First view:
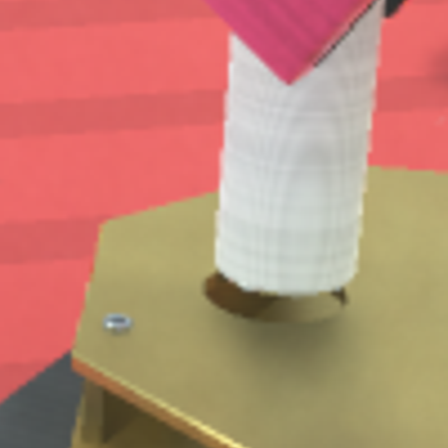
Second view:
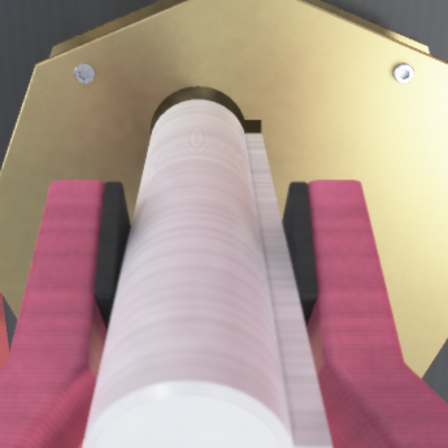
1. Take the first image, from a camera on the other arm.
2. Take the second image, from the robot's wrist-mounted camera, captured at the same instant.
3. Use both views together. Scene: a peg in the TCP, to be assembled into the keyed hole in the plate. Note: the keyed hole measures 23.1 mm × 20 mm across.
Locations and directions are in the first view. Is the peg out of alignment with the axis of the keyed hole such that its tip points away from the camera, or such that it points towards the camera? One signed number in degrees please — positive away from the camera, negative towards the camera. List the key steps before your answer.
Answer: If it were straight, the peg would be seen about 67° from end-on
It's seen about 67° from end-on
Its tail end leans 67 - 67 = 0°
Answer: 0

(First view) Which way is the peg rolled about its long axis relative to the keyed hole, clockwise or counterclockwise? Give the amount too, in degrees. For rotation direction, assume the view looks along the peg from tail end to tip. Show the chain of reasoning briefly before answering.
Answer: Across its tip, its midline runs from [226, 255] to [343, 285]
Matched to the keyed hole, that would run from [226, 255] to [343, 285]
So it's rolled about 0°
Answer: 0 deg

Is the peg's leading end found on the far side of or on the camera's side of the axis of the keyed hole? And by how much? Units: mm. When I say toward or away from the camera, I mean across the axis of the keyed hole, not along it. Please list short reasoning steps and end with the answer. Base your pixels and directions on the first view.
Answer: The first view: tip at [284, 270], keyed hole at [275, 292]
The second view: tip at [198, 144], keyed hole at [198, 132]
Let g be the gap along the axis, d the offset away from the first view's camera, and s the offset to the right in the first view
s ≈ 1.0 mm
In the first view it looks 3.2 mm out along the axis: 0.92 g + 0.4 d = 3.2
In the second view it looks 0.1 mm across the axis (right is positive): 0.91 d + 0.4 s = 0.1
Solving: g = 3.6 mm, d = -0.3 mm
Answer: camera's side, 0.3 mm
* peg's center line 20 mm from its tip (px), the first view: [297, 131]
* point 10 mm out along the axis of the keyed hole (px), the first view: [281, 225]
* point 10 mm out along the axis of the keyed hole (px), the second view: [197, 150]
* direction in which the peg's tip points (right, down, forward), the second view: [0.00, -0.36, 0.93]
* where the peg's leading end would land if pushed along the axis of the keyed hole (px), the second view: [198, 137]
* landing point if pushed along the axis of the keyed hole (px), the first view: [282, 294]

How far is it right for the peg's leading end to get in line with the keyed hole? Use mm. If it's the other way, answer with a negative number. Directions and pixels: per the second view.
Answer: -0.1
